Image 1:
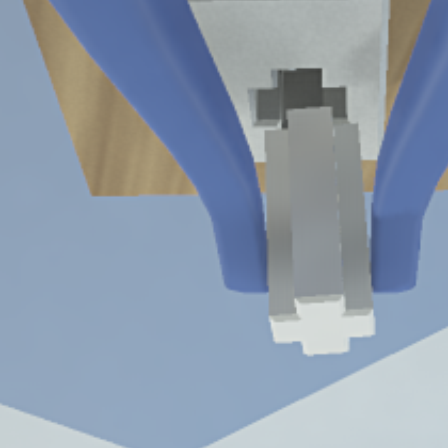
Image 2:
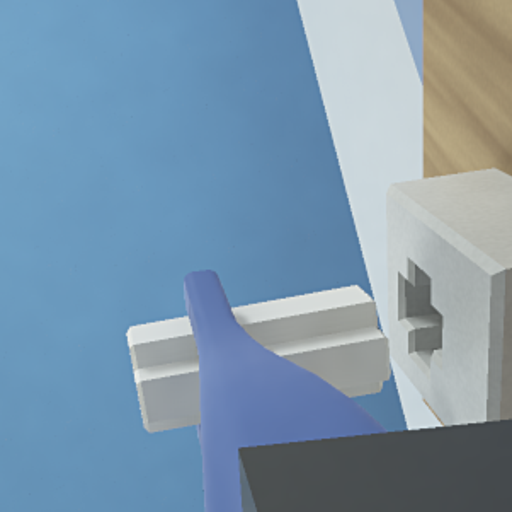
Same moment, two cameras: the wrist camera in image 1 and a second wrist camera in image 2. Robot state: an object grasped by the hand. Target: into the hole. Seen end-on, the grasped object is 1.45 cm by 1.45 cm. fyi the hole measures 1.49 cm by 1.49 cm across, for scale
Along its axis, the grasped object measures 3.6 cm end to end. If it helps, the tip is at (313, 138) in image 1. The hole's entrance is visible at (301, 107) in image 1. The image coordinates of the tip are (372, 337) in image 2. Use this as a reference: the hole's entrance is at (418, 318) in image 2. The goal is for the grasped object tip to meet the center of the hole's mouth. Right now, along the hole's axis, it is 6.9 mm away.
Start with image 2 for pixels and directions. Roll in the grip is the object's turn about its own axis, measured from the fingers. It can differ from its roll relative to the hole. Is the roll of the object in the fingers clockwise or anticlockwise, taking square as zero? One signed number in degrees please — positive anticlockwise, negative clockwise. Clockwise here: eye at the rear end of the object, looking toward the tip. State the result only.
+3
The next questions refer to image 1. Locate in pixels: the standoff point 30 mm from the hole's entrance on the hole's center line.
(301, 261)
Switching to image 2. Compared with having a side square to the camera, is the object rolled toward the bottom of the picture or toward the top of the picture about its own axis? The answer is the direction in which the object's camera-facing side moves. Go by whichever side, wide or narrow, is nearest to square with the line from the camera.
down
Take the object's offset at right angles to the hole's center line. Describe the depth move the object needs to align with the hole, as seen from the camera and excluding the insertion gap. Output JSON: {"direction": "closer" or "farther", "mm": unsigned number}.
{"direction": "closer", "mm": 0.6}
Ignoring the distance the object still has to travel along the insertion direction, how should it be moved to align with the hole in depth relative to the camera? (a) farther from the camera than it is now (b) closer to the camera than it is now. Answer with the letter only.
b
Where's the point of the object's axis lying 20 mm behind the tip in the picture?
(239, 361)
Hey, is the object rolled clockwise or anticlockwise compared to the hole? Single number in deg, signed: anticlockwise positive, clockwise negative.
+3
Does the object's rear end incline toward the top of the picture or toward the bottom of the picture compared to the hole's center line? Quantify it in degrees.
2° down
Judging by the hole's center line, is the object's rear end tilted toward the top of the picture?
no
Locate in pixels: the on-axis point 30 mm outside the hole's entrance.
(215, 346)
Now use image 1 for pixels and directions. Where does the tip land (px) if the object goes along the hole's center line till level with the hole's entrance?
(312, 106)
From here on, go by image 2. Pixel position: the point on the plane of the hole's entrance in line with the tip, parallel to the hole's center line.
(419, 330)
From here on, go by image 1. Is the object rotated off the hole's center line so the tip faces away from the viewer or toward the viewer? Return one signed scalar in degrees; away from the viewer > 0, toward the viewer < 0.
+1
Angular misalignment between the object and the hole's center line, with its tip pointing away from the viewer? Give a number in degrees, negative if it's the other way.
+1
